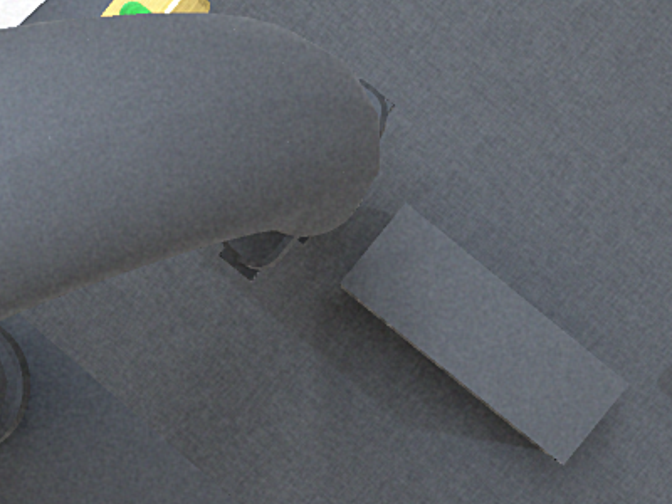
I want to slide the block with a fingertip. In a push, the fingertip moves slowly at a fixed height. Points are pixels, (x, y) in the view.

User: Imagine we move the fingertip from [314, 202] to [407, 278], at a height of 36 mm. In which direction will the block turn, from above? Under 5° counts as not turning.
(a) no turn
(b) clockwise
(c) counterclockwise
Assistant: a

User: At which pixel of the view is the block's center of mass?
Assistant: [477, 333]

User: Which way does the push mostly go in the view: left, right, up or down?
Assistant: right
